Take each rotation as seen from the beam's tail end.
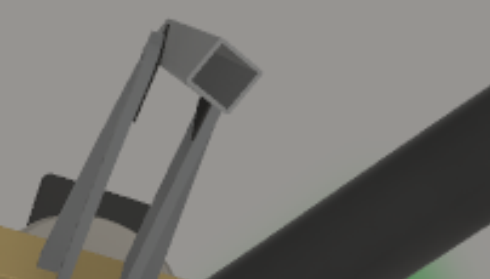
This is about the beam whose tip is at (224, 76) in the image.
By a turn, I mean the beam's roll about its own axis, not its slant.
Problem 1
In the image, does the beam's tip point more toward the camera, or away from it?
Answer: toward
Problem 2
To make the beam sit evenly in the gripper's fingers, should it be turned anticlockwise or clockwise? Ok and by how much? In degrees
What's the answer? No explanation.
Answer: clockwise, 20 deg
